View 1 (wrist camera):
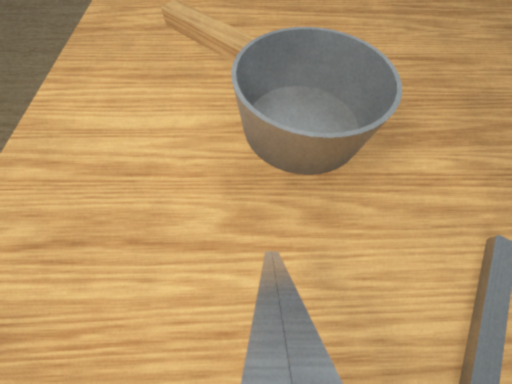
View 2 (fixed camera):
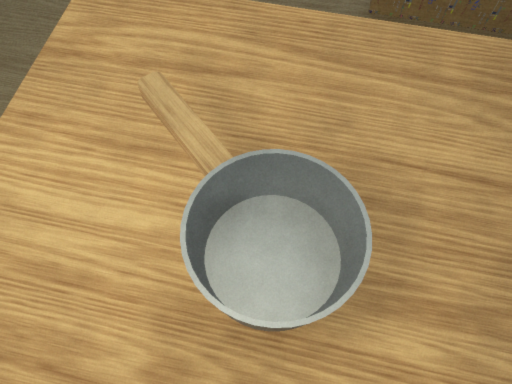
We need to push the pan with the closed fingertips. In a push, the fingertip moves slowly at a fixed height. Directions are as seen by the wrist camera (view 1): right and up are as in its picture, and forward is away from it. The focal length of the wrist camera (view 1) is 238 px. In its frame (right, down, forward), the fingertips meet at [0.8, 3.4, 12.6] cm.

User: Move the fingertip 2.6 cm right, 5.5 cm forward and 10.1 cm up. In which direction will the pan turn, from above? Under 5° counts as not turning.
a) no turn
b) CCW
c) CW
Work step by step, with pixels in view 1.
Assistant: The push goes from [271, 255] to [300, 103].
In view 1, it goes mostly up.
The center of mass is at [299, 104]. Projected to the push's height, it's at [303, 84].
The push's line passes through the center of mass.
Pushing up, through the center of mass, slides it with almost no turn.
Answer: a

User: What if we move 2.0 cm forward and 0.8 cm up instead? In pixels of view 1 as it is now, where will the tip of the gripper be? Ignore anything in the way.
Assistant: [269, 233]

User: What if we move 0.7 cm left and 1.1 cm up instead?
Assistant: [258, 233]

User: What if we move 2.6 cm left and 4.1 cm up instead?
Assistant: [222, 177]

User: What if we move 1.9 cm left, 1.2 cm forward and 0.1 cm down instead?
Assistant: [236, 251]

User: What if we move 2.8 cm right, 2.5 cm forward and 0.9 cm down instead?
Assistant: [312, 258]
